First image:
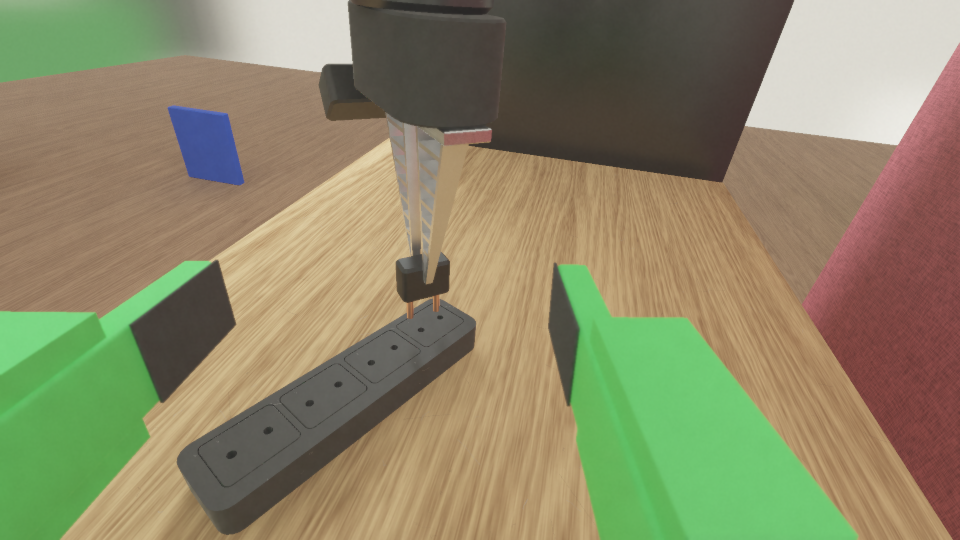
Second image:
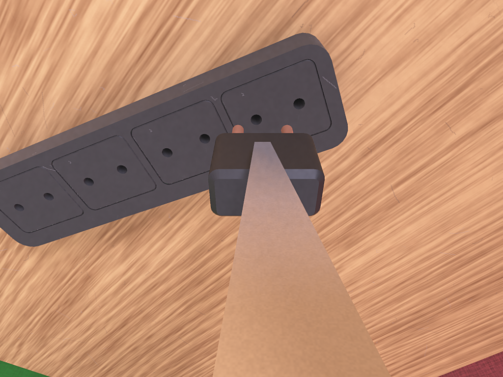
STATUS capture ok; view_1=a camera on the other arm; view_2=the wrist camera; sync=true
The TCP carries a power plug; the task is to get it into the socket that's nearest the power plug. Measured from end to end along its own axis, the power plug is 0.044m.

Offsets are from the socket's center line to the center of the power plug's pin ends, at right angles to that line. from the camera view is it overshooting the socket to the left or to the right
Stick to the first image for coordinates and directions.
to the left
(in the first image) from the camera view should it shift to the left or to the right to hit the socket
to the right
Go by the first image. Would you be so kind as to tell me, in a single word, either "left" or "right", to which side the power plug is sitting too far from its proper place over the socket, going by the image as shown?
left
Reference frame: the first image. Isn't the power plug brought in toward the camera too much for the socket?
Yes
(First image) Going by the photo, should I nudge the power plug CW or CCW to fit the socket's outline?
Nudge it 22° CCW.
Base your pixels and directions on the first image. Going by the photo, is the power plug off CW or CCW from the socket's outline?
It's off 22° CW.
